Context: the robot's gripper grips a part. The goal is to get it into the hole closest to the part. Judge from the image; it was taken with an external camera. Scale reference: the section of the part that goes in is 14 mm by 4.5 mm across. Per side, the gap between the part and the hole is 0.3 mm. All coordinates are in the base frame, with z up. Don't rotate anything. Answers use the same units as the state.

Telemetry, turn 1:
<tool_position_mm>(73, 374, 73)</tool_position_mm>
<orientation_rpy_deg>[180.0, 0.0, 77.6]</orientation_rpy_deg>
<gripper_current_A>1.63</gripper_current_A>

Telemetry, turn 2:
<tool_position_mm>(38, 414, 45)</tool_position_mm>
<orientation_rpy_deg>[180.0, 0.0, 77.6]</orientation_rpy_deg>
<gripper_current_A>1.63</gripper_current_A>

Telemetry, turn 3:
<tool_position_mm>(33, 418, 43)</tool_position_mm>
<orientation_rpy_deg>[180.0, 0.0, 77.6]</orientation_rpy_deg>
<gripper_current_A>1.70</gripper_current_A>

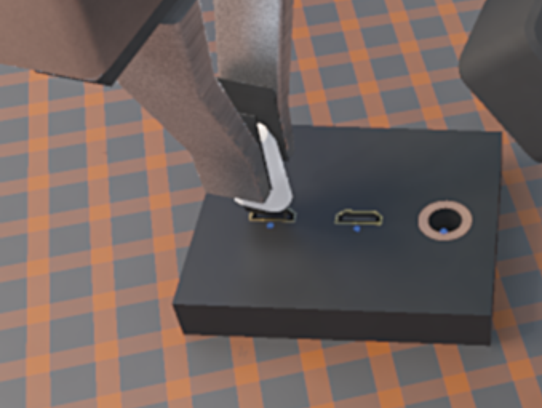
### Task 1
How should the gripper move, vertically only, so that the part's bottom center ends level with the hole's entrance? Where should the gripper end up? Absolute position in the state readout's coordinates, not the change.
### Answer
(33, 418, 41)
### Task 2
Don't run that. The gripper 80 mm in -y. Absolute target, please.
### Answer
(33, 338, 43)
